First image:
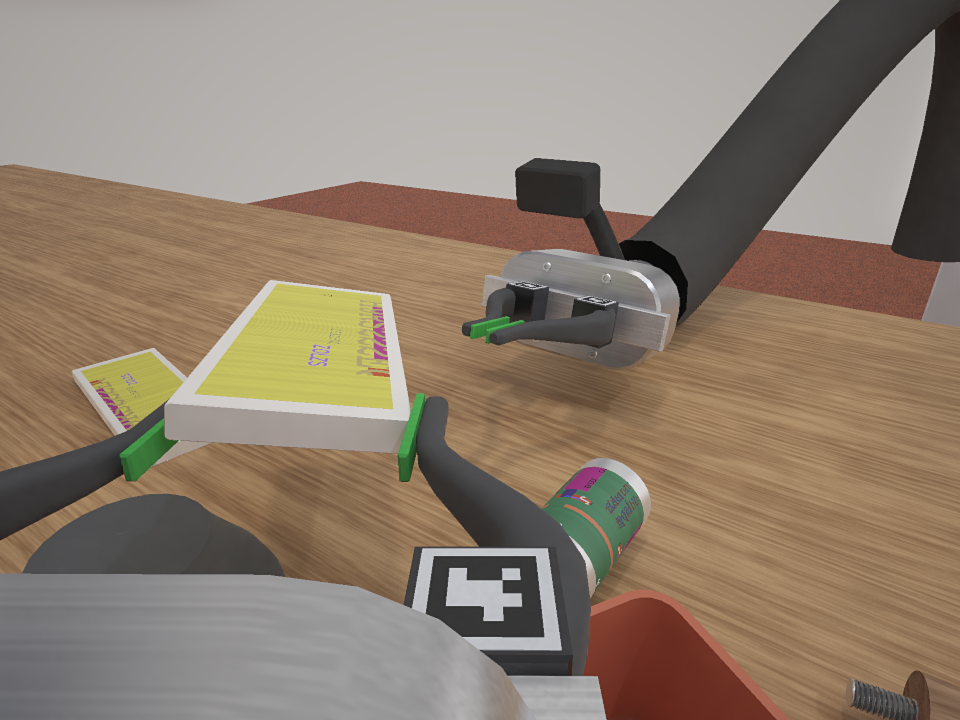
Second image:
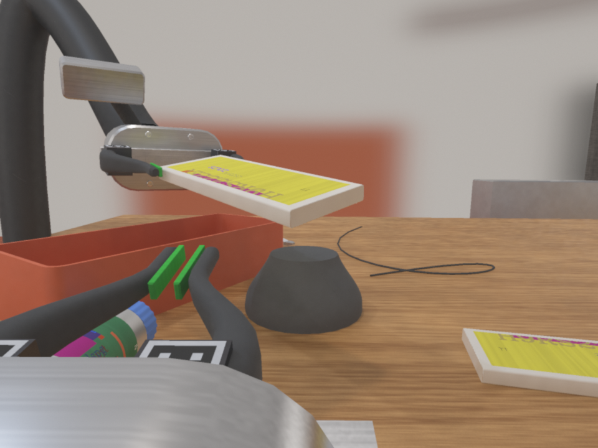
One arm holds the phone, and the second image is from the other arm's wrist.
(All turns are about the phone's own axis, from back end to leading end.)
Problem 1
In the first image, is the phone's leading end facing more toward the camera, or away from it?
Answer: away

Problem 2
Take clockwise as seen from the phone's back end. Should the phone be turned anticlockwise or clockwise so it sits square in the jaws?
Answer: anticlockwise

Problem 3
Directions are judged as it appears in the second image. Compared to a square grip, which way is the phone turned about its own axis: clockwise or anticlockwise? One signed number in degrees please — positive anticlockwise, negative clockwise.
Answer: 10

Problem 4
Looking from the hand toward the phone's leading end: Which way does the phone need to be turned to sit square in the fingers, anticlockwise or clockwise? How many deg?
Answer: anticlockwise, 10°
